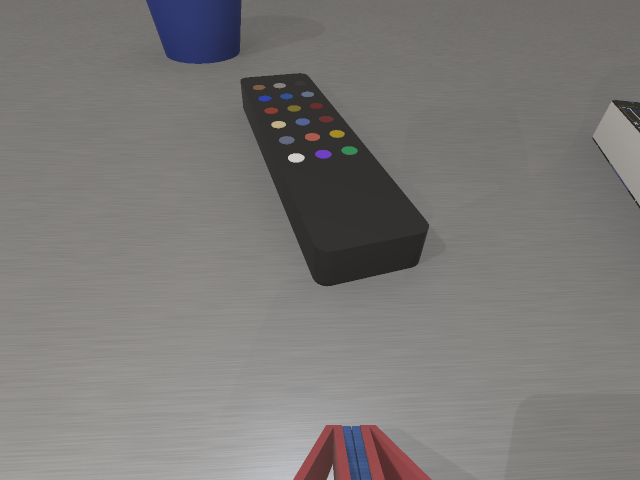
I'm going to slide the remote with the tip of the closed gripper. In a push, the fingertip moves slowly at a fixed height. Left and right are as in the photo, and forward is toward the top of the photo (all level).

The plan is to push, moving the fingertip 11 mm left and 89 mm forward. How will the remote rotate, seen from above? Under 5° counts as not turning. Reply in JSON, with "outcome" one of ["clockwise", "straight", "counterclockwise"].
{"outcome": "straight"}
